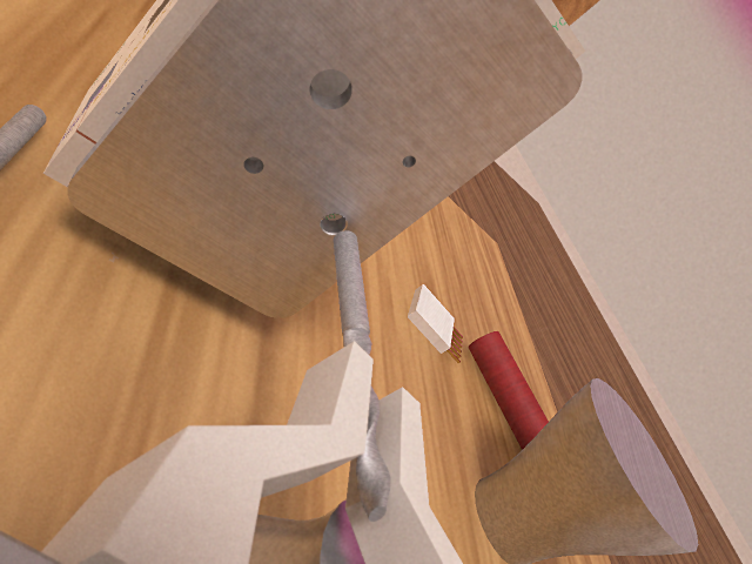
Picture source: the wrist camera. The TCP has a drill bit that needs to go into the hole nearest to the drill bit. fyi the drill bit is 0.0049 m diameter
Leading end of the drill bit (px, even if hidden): [344, 238]
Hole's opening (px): [333, 224]
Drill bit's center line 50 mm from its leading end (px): [371, 463]
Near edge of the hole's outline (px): [332, 214]
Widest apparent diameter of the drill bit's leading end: 19 px
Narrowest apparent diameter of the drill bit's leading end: 14 px
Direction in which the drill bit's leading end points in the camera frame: [-0.12, -0.70, 0.70]
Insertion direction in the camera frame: [-0.11, -0.70, 0.71]
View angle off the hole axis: 39 deg
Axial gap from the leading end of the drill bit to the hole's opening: 2 mm
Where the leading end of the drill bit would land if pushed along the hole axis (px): [344, 231]
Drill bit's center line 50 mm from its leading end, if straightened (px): [366, 463]
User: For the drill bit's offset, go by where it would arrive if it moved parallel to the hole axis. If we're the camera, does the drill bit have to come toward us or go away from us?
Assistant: toward us
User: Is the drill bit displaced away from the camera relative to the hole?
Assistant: Yes
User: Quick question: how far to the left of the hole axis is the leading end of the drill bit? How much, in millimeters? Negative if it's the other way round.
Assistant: -2
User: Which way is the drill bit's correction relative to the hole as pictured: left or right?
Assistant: Left
